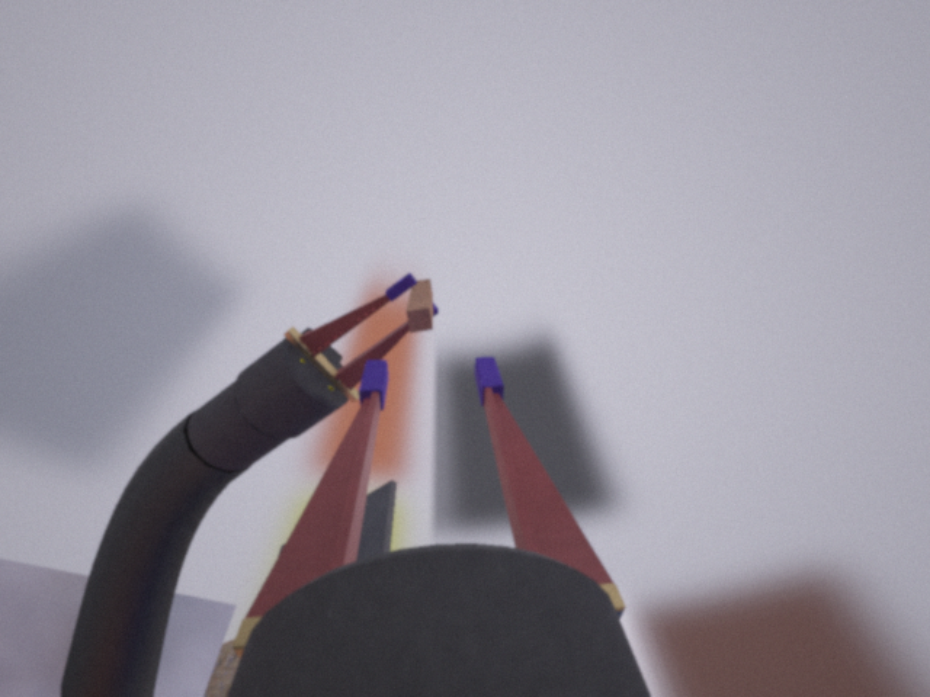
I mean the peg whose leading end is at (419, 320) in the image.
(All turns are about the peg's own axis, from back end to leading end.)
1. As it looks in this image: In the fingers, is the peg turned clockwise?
Yes
